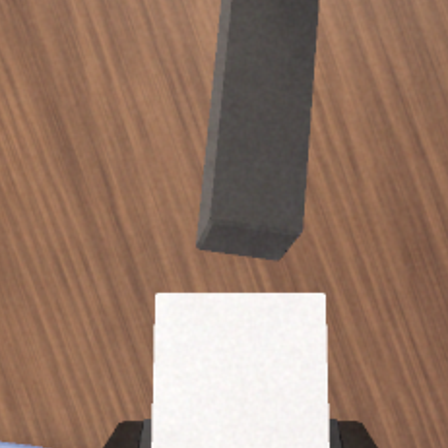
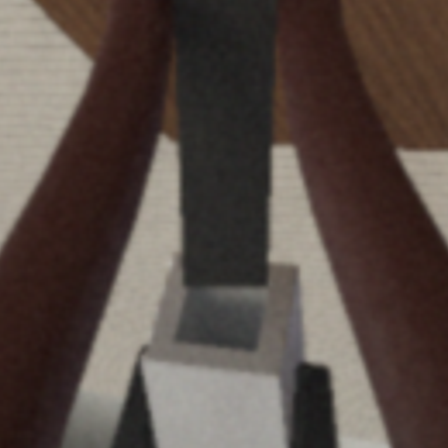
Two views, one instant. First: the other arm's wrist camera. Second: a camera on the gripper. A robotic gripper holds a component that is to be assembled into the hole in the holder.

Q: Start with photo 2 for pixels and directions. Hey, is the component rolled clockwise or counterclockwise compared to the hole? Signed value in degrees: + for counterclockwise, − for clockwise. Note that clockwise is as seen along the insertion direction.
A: 11

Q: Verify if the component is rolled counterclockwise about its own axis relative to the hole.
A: yes

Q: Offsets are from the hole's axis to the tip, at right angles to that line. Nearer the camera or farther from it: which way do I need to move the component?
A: Nearer the camera.

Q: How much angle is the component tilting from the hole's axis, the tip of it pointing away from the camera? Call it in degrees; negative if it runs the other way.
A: 1
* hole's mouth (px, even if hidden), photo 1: (240, 313)
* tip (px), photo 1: (246, 243)
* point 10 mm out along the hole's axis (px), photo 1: (240, 240)
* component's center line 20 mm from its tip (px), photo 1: (258, 109)
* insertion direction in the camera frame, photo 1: [0.00, 0.97, -0.26]
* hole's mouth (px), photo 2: (222, 310)
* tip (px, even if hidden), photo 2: (225, 255)
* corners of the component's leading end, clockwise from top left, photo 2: (188, 224), (262, 224), (264, 287), (186, 287)
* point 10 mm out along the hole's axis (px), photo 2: (217, 266)
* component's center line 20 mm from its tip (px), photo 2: (225, 159)
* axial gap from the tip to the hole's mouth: 10 mm
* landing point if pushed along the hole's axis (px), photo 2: (231, 300)
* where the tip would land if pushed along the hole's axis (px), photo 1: (247, 317)

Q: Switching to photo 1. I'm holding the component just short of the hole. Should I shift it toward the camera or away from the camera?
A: I should shift it toward the camera.
